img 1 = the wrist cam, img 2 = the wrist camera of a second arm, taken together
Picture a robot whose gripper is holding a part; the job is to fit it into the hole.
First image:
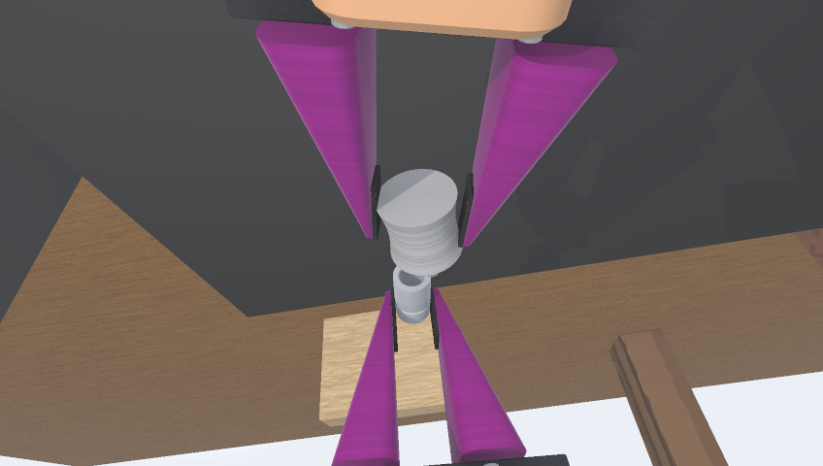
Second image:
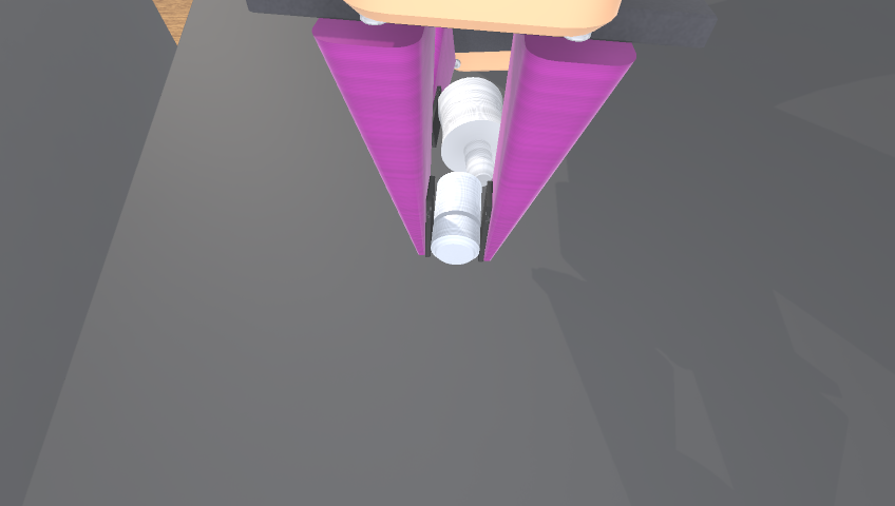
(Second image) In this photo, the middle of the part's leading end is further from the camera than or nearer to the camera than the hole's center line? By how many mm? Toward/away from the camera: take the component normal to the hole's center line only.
Nearer, 1 mm

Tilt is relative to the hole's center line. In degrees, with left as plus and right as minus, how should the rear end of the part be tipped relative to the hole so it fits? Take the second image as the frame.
-8°
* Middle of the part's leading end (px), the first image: [431, 270]
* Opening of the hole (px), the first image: [411, 274]
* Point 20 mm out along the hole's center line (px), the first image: [411, 244]
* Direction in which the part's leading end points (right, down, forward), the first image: [0.16, 0.66, 0.74]
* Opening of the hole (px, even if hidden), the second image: [459, 187]
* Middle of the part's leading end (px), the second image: [482, 180]
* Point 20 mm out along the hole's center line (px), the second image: [462, 148]
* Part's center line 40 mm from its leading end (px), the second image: [470, 110]
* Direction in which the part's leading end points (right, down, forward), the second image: [0.08, 0.82, -0.57]
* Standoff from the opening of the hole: 3 mm
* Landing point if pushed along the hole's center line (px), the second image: [482, 187]
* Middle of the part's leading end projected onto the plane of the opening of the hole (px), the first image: [431, 275]
